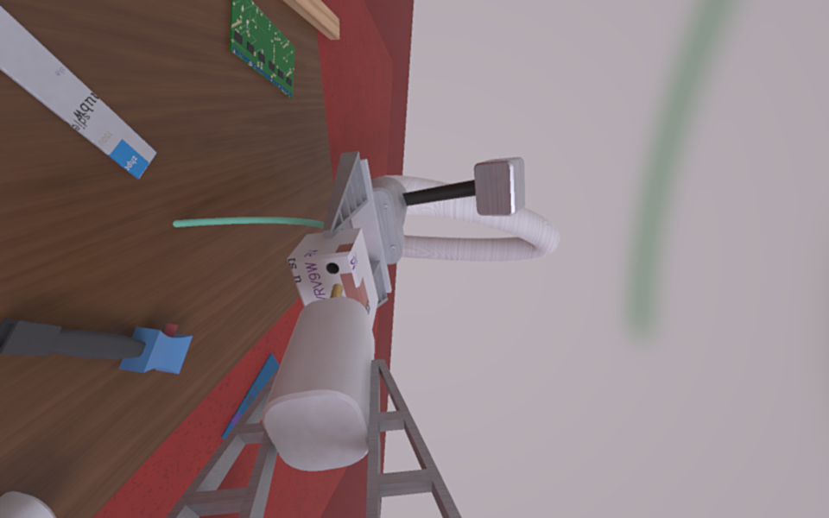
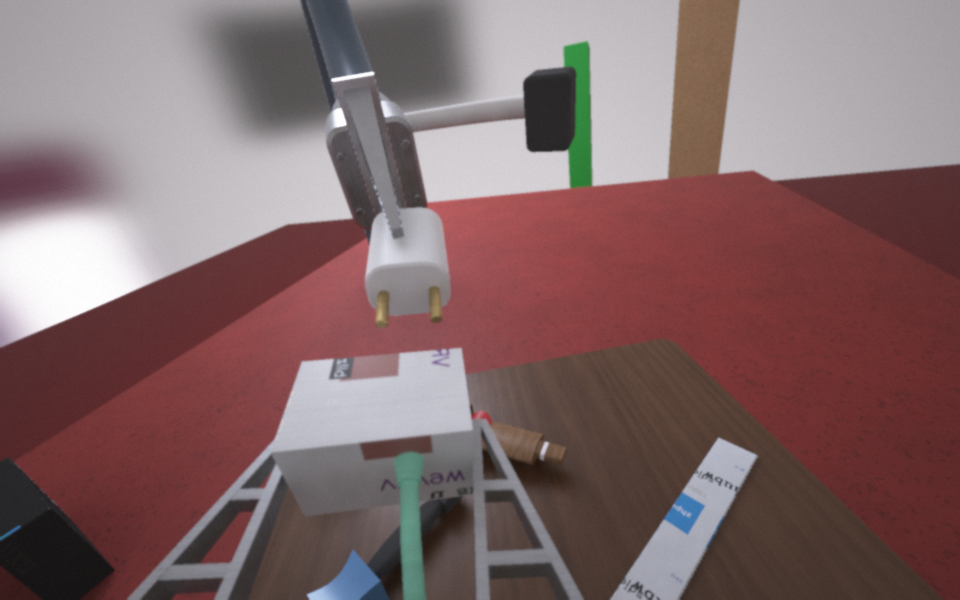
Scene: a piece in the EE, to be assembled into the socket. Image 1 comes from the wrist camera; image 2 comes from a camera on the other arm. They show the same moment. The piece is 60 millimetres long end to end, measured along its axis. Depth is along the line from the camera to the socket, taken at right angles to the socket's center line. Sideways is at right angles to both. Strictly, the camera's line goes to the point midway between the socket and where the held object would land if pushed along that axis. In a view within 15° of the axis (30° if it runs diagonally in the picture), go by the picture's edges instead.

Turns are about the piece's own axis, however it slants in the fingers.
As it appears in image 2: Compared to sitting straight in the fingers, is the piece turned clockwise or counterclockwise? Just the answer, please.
clockwise
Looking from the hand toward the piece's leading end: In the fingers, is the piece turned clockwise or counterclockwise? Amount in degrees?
6° counterclockwise
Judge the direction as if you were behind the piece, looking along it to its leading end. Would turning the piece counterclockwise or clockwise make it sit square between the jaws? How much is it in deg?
6° clockwise
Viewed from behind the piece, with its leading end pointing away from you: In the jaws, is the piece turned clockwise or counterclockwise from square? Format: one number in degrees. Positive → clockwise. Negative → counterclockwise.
-6
